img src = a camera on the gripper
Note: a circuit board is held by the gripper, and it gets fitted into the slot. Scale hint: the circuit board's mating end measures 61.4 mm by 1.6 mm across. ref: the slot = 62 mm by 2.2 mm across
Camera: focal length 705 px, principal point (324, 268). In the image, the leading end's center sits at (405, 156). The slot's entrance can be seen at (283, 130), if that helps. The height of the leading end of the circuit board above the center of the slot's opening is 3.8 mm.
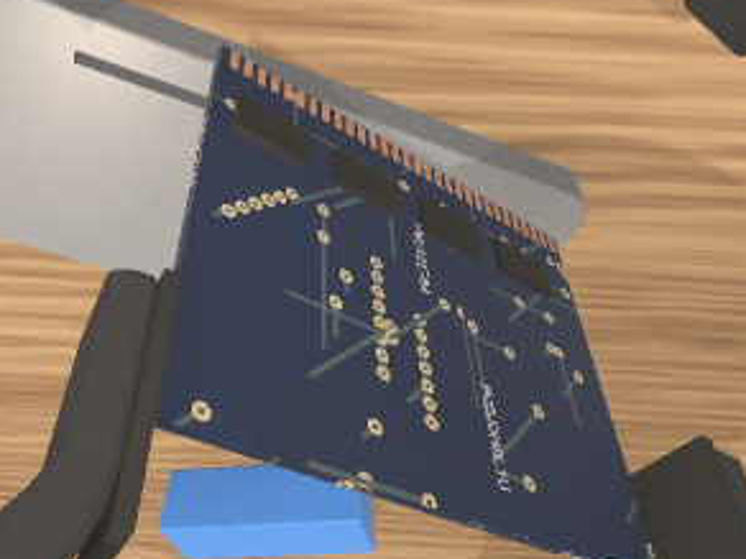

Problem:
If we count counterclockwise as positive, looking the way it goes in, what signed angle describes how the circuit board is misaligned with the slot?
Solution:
-13°

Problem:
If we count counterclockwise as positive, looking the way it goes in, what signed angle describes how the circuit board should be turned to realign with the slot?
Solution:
13°

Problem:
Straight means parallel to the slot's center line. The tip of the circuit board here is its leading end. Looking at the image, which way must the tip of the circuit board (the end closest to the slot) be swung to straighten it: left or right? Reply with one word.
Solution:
right

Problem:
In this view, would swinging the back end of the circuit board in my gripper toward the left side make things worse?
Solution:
No

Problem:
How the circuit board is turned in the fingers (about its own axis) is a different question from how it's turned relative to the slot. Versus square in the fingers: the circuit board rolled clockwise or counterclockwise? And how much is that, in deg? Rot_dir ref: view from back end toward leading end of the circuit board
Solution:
8 degrees clockwise

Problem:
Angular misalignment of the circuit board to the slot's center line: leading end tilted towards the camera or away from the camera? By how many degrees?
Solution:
0 degrees

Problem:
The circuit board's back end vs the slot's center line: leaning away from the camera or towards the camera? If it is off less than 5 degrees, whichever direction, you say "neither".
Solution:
neither
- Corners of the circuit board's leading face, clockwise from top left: (229, 47), (549, 235), (542, 241), (223, 56)
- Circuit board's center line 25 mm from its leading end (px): (421, 284)
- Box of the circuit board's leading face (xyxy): [223, 47, 549, 241]
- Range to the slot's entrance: 10.8 cm
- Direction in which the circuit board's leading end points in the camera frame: [0.00, -0.73, 0.68]
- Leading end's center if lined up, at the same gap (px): (280, 145)
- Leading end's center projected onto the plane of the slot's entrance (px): (404, 140)
